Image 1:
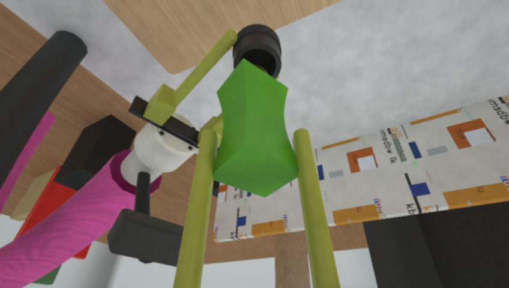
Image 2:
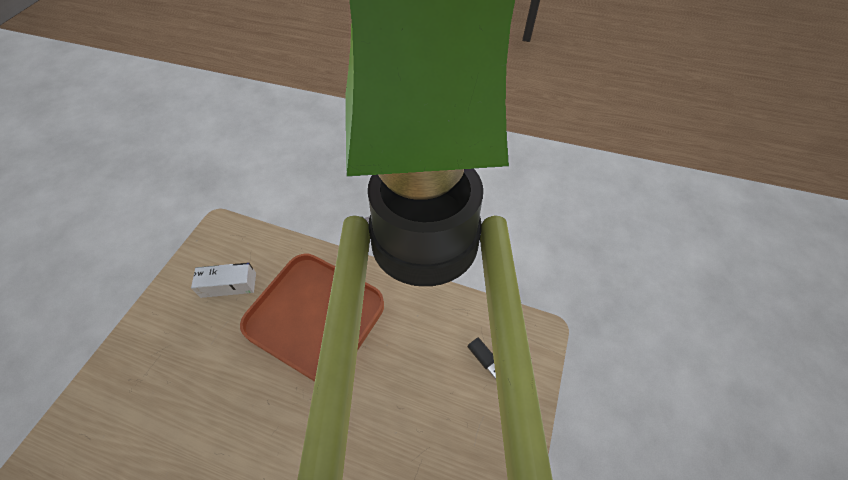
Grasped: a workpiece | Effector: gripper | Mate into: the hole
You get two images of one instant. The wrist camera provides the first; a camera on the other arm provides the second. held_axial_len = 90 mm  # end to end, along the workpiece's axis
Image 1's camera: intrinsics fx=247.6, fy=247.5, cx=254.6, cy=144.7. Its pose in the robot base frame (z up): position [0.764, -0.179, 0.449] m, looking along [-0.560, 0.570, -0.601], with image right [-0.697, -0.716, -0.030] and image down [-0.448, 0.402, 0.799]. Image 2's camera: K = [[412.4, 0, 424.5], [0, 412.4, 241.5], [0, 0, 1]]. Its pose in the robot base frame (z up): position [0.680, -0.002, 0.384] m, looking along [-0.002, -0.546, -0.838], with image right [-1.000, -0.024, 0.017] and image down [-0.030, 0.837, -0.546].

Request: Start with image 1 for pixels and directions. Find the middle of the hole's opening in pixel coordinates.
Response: (257, 66)
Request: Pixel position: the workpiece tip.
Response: (251, 77)
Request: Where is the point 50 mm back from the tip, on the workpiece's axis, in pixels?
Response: (253, 122)
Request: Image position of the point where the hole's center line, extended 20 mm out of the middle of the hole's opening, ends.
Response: (258, 81)
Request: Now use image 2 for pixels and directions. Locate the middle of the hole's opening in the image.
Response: (425, 187)
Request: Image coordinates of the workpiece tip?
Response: (419, 172)
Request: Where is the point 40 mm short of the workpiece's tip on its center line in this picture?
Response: (423, 41)
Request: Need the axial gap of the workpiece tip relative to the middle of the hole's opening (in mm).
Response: 11 mm
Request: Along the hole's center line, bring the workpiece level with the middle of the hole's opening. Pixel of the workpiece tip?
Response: (419, 198)
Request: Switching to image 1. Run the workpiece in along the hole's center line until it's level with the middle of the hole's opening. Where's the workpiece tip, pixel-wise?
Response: (251, 68)
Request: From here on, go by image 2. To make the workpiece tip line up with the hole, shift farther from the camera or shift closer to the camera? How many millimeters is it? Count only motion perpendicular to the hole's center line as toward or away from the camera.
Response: Farther, 5 mm
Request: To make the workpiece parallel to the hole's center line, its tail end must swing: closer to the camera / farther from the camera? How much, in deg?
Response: 0°
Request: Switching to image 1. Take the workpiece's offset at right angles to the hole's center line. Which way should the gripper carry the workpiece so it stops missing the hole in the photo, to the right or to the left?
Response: It should carry it to the right.
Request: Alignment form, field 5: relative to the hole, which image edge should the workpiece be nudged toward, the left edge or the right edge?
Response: Right edge
